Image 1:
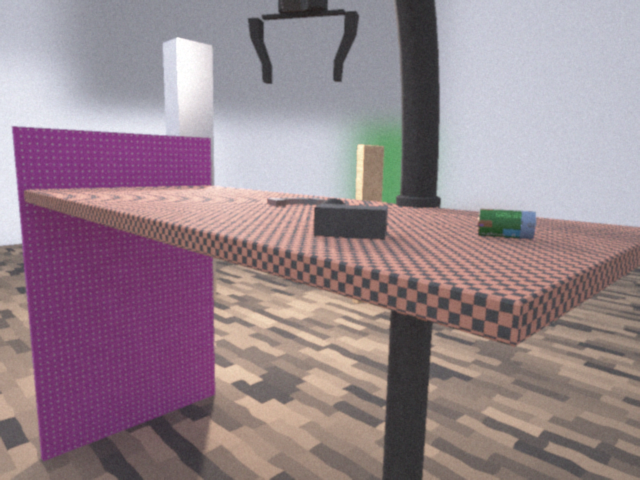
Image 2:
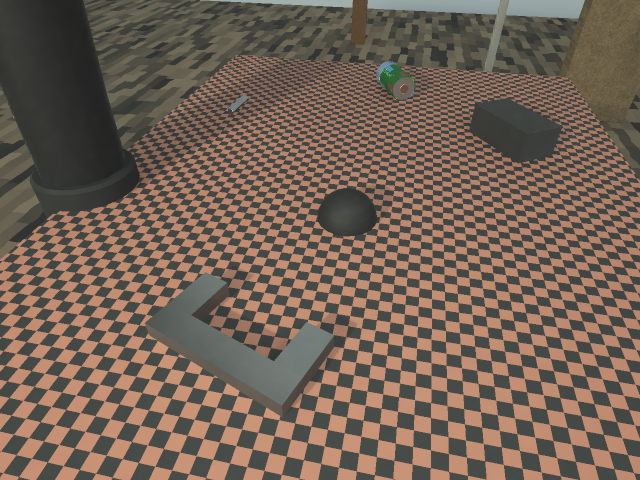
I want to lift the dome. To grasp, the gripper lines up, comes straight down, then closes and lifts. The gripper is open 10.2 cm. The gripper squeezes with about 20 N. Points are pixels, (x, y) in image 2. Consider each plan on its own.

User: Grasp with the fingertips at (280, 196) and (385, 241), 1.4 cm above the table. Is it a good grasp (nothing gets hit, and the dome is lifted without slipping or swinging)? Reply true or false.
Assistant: false

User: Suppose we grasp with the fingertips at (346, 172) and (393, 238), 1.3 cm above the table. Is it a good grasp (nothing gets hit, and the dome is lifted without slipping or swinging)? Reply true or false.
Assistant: false

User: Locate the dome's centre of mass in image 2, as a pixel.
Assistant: (347, 208)
